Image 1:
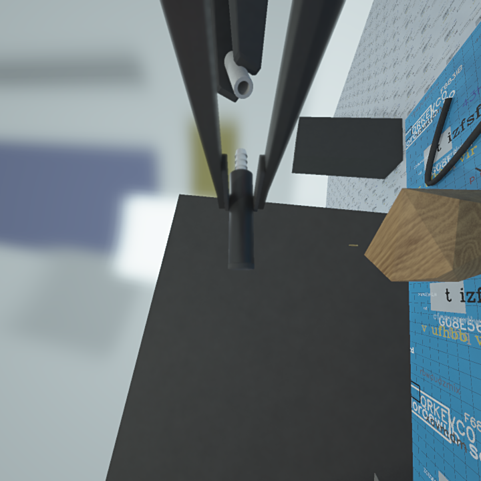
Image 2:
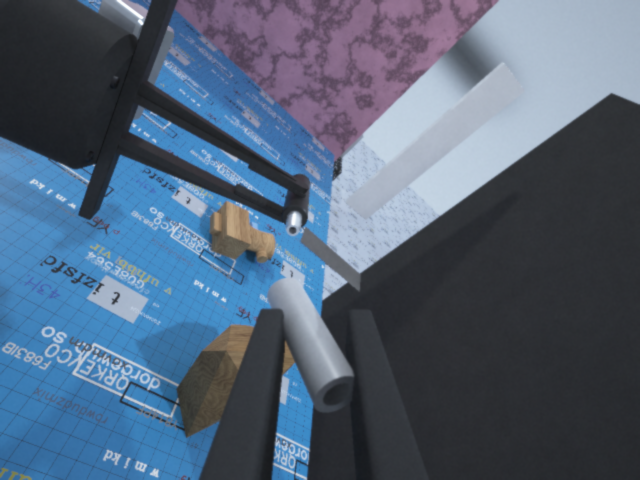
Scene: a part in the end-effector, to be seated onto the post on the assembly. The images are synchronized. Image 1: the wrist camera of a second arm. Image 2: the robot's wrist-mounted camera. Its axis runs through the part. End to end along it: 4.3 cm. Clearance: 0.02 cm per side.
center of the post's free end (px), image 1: (241,151)
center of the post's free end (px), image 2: (292,230)
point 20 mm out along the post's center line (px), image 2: (289,251)
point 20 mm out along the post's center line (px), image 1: (241,121)
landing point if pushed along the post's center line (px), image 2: (292,234)

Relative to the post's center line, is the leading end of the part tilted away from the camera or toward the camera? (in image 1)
toward

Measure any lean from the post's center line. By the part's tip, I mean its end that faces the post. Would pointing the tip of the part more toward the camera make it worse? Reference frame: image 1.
Yes

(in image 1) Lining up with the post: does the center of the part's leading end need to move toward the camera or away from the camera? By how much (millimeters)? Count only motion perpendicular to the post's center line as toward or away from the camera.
1.1 mm toward
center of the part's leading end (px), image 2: (284,292)
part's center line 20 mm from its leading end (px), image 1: (238,75)
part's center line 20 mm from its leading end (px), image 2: (304,331)

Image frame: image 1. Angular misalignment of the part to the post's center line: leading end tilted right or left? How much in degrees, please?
10 degrees right

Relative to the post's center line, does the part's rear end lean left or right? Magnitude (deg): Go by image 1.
10 degrees left
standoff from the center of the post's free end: 45.9 mm
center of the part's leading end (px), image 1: (243,88)

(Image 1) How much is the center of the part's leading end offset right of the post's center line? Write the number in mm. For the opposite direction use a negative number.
+1.6

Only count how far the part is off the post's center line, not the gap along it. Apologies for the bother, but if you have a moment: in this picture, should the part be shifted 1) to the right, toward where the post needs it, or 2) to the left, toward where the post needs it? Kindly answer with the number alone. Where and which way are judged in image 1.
2
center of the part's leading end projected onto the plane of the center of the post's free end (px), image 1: (243,152)
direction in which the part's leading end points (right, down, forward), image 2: [-0.37, -0.47, 0.80]
